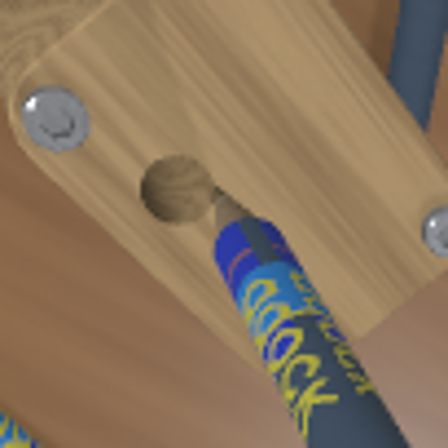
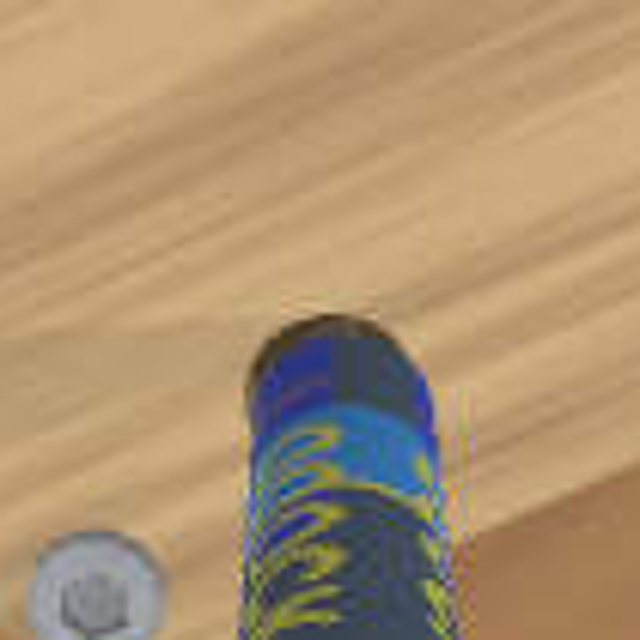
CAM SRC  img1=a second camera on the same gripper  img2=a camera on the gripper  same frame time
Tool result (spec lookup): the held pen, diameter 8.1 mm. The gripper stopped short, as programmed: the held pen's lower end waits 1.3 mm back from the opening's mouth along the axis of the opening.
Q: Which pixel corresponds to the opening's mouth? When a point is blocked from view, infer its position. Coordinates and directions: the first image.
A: (178, 190)

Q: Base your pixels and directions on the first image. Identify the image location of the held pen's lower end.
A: (216, 189)

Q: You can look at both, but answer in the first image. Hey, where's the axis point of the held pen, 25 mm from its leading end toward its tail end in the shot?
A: (267, 282)

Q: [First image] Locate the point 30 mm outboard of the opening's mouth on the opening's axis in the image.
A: (235, 306)

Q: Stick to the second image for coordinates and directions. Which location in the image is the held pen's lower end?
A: (342, 322)

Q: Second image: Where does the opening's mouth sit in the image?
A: (332, 398)

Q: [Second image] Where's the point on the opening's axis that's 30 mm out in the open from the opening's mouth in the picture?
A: (333, 596)

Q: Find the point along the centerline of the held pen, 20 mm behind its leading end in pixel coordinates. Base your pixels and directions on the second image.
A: (344, 439)

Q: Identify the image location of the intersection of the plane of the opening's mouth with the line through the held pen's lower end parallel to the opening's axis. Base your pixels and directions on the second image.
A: (342, 315)

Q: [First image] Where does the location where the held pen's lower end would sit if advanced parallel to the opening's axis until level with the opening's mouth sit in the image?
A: (214, 185)

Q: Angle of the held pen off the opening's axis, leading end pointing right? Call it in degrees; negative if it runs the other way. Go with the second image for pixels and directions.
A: 0

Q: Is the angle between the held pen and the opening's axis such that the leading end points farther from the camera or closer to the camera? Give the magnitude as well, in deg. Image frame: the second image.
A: 0°

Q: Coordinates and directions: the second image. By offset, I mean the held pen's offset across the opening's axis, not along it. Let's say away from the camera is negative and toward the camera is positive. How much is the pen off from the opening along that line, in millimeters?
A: +4 mm

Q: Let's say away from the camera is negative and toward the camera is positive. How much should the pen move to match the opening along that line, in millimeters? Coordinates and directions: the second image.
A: -4 mm
